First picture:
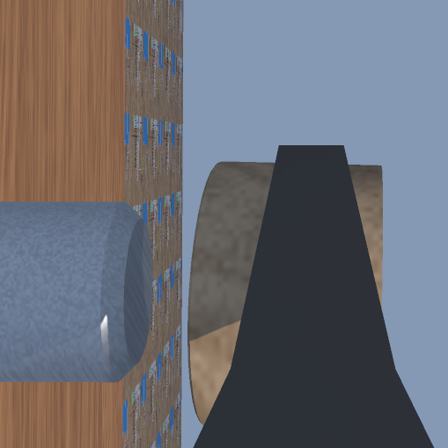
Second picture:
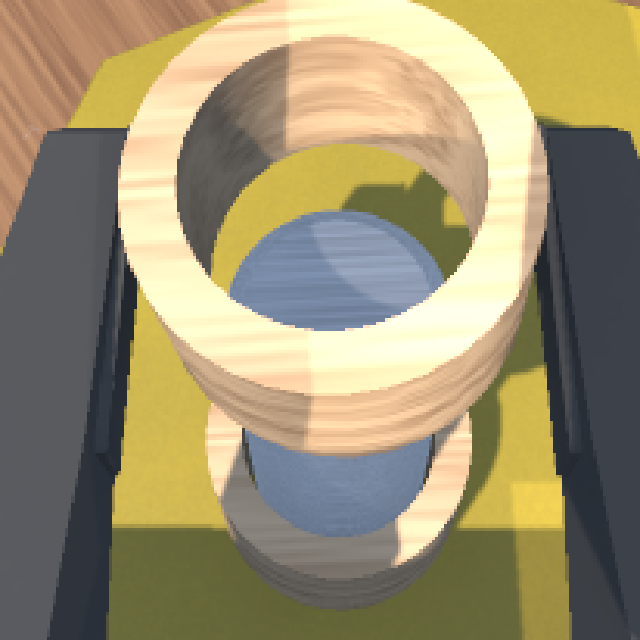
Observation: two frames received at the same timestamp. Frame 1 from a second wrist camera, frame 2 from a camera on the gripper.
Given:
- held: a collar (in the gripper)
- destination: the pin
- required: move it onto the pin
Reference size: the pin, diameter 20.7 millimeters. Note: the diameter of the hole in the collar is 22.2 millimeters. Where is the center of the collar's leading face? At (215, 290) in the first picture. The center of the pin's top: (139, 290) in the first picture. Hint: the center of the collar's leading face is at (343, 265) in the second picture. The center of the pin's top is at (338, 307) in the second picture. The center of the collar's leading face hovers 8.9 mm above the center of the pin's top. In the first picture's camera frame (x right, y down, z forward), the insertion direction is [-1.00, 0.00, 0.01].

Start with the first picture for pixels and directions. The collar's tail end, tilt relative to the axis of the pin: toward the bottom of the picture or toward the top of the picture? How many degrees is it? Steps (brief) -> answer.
Leading end at (215, 290)
10 mm back along its center line: (299, 293)
If it were straight, that would be at (300, 290)
The difference has a component of 3.0 px toward the bottom of the picture
At about 8.68 px/mm, that's 3.0 / 8.68 = 0.3 mm
Its tail end leans asin(0.3 / 10) = 2° that way, so its leading end points toward the top of the picture
Answer: Down, 2°
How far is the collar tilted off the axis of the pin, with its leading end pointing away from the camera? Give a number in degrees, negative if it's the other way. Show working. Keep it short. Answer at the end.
If it were straight, the collar would be seen about 84° from end-on
It's seen about 80° from end-on
Its tail end leans 84 - 80 = 4° nearer to the camera, so its leading end points further from the camera
Answer: 4
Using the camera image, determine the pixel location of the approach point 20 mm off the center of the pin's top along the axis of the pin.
(309, 290)
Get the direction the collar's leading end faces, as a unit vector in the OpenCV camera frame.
[-1.00, -0.02, 0.08]
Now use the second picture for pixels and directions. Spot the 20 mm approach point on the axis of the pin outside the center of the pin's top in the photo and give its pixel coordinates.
(338, 210)
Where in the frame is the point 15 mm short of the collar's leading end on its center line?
(334, 196)
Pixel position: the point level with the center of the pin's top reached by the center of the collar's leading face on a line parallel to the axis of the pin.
(342, 305)
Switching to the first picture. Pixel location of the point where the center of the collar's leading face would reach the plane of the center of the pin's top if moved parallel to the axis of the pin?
(140, 289)
